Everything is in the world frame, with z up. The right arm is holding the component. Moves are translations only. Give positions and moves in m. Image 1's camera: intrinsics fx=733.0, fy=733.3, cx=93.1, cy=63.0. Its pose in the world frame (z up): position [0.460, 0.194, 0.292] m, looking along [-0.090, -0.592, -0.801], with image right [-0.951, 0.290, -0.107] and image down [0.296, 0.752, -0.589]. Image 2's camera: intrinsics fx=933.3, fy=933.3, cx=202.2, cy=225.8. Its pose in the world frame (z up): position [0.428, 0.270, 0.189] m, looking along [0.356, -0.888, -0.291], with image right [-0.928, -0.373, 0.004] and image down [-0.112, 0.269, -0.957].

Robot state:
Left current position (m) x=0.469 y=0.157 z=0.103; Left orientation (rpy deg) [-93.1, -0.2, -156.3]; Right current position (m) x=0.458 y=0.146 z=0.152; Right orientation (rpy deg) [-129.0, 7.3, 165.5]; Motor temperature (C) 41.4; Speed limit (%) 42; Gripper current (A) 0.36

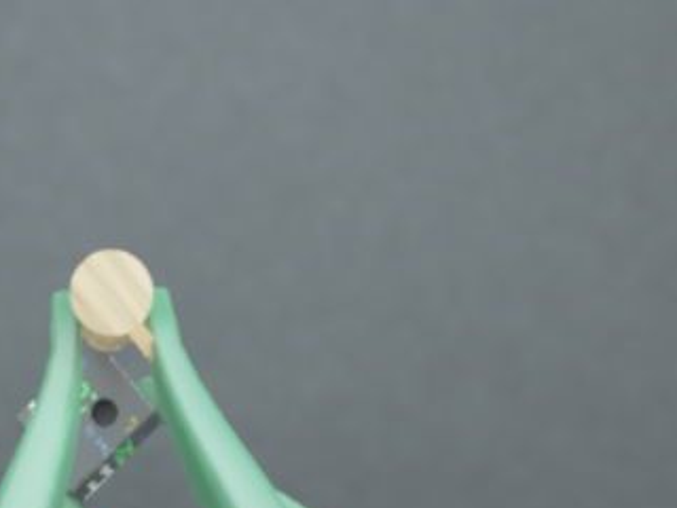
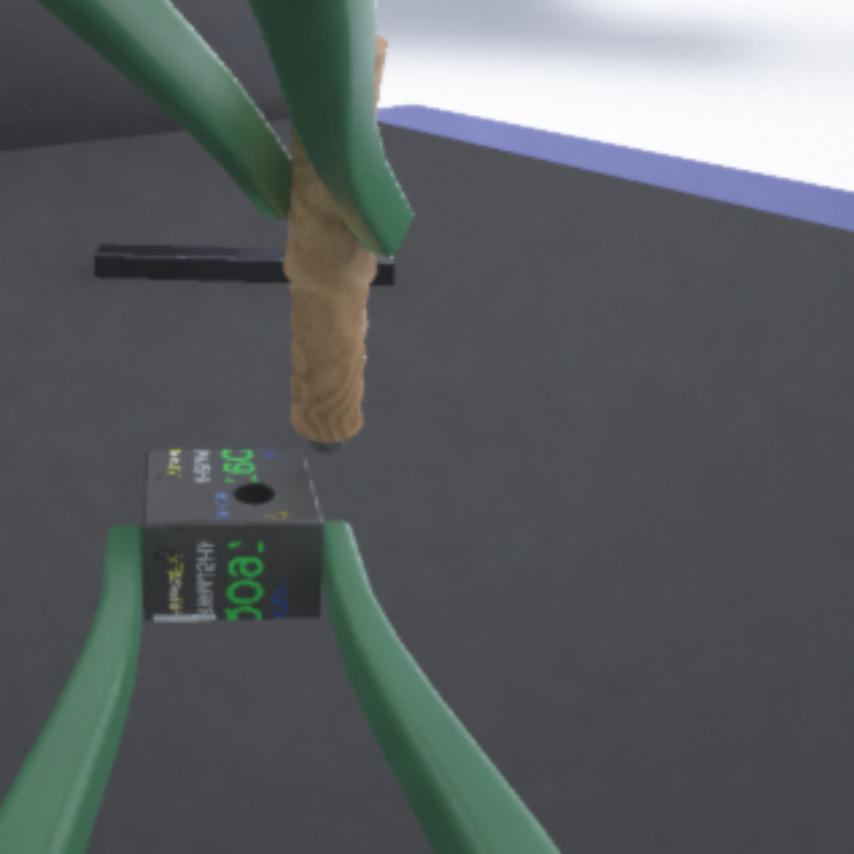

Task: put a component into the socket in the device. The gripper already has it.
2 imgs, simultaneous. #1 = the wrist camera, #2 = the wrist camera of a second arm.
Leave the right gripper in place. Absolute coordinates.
x=0.458 y=0.146 z=0.152

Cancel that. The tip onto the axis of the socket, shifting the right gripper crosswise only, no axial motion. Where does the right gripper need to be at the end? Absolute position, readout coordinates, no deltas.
x=0.464 y=0.164 z=0.152
